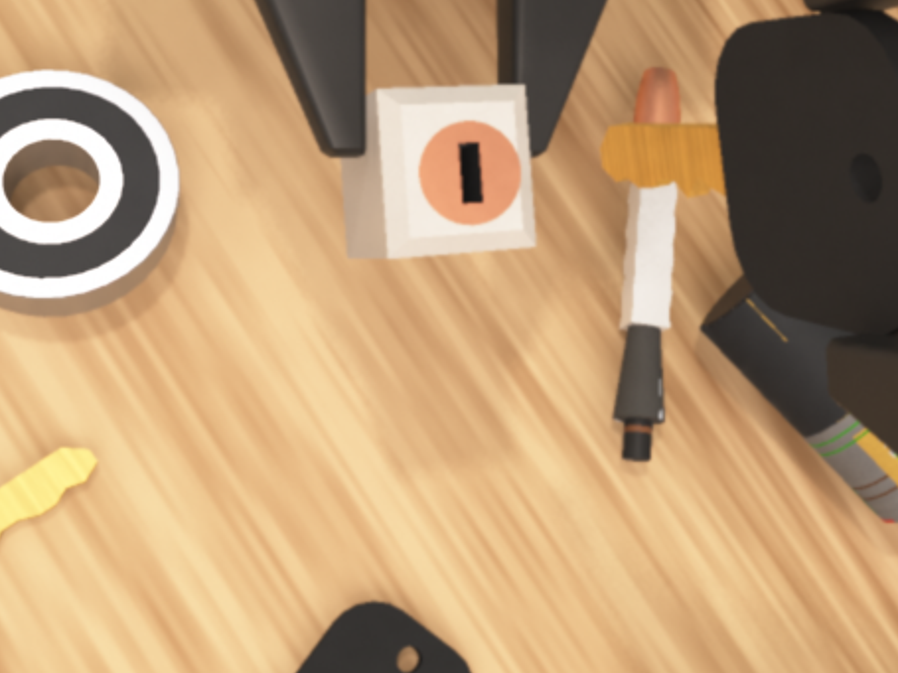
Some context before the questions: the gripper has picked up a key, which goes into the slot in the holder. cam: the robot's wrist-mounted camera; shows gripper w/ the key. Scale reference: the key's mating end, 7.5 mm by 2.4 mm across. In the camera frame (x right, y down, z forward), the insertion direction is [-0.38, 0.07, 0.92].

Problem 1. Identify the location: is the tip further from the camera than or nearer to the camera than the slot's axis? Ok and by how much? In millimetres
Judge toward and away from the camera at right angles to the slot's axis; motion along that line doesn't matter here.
further, 10.3 mm

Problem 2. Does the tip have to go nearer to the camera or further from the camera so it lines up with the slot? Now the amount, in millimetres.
nearer, 10.3 mm

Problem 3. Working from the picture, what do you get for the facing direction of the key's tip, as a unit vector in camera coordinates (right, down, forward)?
[-0.47, -0.04, 0.88]

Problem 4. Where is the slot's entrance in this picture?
[470, 172]

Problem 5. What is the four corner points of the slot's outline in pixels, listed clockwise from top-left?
[457, 143], [479, 141], [483, 202], [462, 204]

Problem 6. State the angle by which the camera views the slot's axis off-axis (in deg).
15°

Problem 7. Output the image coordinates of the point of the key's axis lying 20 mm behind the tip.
[701, 162]

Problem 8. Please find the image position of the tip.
[610, 156]

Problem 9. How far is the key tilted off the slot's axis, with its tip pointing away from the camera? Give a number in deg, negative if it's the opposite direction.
-4

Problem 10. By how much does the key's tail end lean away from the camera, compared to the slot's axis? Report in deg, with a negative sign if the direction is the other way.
4

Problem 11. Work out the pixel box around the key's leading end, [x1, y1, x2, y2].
[599, 145, 621, 168]

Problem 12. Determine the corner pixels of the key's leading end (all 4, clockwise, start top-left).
[599, 148], [618, 145], [621, 164], [602, 168]

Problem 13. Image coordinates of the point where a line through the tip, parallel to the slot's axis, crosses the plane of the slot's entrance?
[548, 169]

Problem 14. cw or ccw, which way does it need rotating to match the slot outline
cw

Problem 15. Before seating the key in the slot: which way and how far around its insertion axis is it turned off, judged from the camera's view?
counterclockwise 7°

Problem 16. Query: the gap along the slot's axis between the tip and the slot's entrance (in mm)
22.6 mm
